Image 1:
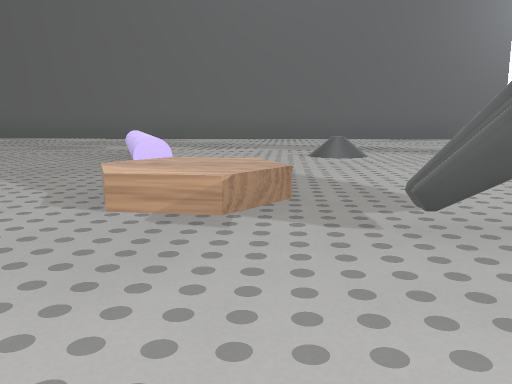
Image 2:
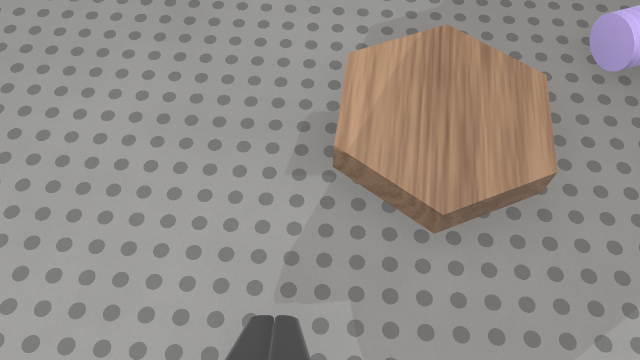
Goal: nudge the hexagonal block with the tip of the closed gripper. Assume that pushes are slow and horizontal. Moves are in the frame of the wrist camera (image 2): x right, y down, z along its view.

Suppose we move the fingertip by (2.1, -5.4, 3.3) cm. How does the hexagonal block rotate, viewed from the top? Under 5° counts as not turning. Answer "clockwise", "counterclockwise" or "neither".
clockwise

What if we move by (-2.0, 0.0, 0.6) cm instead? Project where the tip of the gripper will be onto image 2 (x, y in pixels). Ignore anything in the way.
(201, 317)
